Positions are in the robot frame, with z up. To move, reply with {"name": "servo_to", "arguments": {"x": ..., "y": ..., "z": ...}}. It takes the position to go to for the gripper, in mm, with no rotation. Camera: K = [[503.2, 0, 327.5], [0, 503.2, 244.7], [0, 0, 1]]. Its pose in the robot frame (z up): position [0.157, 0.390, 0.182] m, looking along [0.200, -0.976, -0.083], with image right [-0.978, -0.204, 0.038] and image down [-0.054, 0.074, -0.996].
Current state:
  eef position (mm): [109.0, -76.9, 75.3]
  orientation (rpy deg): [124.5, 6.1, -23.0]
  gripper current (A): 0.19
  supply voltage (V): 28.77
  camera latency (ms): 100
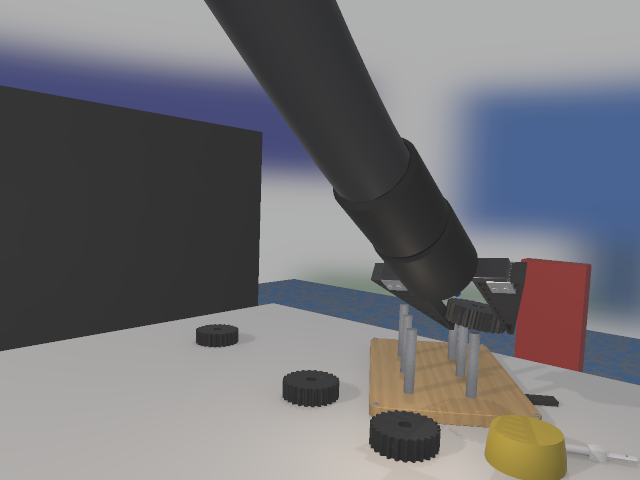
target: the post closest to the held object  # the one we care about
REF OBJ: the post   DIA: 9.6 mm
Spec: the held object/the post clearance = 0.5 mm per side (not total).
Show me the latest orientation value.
[124.5, 6.1, -23.0]

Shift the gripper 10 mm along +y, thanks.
{"name": "servo_to", "arguments": {"x": 109.0, "y": -66.9, "z": 75.3}}
